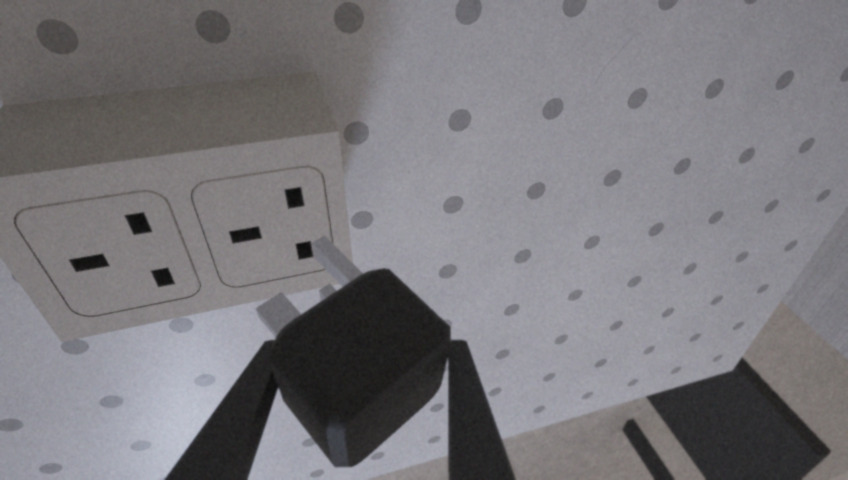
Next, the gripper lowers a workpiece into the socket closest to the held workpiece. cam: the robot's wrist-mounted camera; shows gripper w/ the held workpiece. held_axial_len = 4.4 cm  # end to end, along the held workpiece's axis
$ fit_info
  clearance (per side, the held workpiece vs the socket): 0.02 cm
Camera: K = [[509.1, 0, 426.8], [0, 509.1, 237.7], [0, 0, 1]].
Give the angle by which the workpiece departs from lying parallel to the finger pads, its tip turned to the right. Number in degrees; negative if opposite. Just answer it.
-44.1
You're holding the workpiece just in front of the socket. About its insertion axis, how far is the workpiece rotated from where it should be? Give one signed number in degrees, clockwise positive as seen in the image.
-1.6°
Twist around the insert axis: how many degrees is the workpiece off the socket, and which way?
1.6°, counterclockwise
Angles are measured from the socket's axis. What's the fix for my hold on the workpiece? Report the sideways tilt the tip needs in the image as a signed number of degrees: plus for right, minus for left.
26.6°
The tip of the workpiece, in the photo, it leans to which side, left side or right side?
left
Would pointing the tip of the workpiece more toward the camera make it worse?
Yes
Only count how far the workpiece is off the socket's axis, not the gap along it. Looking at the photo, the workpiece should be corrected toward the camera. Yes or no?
No
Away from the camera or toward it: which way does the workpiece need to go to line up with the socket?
away
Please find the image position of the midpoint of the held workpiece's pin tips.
(292, 288)
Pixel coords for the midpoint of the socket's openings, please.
(269, 230)
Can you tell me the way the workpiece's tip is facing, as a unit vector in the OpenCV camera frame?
[-0.68, -0.59, 0.43]
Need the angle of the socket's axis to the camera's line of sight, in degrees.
38.0°
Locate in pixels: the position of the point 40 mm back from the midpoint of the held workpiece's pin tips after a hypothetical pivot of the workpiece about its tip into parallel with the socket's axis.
(313, 415)
